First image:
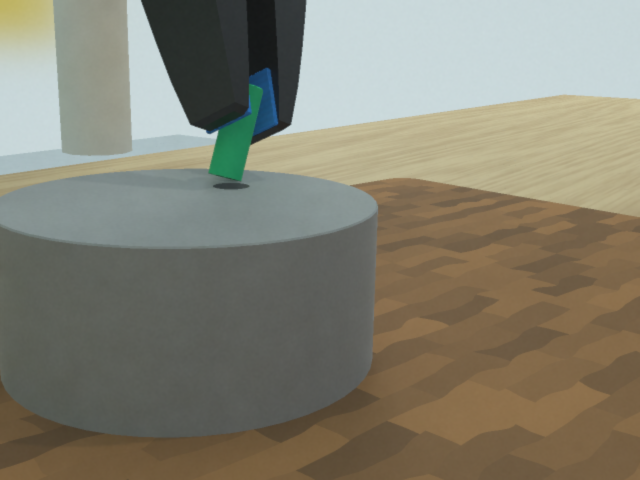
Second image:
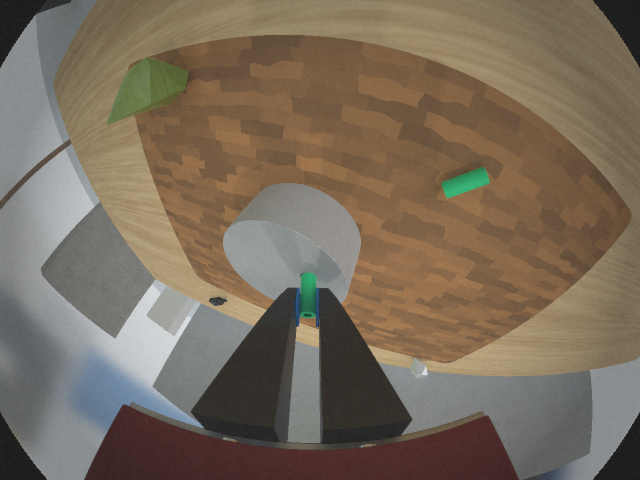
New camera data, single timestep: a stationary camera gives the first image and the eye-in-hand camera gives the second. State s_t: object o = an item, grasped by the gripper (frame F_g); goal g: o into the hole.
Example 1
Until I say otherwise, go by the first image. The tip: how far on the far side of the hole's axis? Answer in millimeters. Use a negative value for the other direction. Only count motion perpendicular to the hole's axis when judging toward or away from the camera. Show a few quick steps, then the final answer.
The first image: tip at (224, 177), hole at (231, 186)
The second image: tip at (308, 276), hole at (307, 277)
Let g be the gap along the axis, d the offset away from the first image's camera, and s the offset to the right in the first image
s ≈ -1.7 mm
In the first image it looks 2.3 mm out along the axis: 0.98 g + 0.18 d = 2.3
In the second image it looks -1.0 mm out along the axis: 0.85 g - 0.45 d + 0.26 s = -1.0
Solving: g = 1.6 mm, d = 4.2 mm
=> 4.2

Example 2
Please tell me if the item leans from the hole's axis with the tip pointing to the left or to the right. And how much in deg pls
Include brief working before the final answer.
Tip at (224, 177)
10 mm back along its center line: (233, 140)
If it were straight, that would be at (224, 139)
The difference has a component of 9.3 px to the right
At about 3.8 px/mm, that's 9.3 / 3.8 = 2.4 mm
Its tail end leans asin(2.4 / 10) = 14° that way, so its tip points to the left
=> Left, 14°

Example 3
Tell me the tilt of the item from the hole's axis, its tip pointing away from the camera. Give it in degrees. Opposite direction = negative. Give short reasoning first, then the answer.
Tip at (224, 177)
10 mm back along its center line: (233, 140)
If it were straight, that would be at (224, 139)
The difference has a component of 1.0 px further from the camera
At about 0.48 px/mm, that's 1.0 / 0.48 = 2.1 mm
Its tail end leans asin(2.1 / 10) = 12° that way, so its tip points nearer to the camera
=> -12

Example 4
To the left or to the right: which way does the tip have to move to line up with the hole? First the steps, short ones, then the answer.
Tip at (224, 177), hole at (231, 186)
Gap along the axis ≈ 1.6 mm
Pushed straight in, it lands at (224, 183)
Its miss has a component of 6.4 px to the left
Scale that way ≈ 3.81 px/mm
Offset = 6.4 / 3.81 = 1.7 mm
=> Right

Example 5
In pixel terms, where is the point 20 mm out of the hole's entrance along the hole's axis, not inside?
(230, 108)

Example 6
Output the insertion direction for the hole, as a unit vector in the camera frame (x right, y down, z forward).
[-0.02, 0.97, 0.25]

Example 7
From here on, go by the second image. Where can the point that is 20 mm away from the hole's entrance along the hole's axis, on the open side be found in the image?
(295, 304)

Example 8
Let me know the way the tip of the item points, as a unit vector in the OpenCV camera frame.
[0.00, -0.74, 0.68]

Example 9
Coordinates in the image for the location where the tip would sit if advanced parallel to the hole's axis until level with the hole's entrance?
(309, 274)

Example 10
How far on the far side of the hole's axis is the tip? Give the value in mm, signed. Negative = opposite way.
-4.5
